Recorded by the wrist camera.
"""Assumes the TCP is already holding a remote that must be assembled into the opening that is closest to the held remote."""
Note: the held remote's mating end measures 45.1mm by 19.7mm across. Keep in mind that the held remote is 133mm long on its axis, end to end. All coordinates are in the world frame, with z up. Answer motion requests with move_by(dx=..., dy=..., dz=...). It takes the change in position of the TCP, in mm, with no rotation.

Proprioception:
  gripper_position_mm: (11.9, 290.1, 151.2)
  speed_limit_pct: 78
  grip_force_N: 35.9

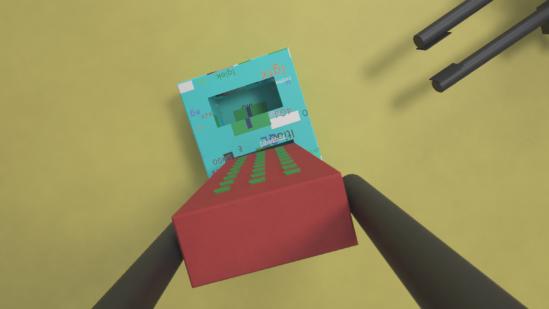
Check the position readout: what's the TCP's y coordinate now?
290.1 mm
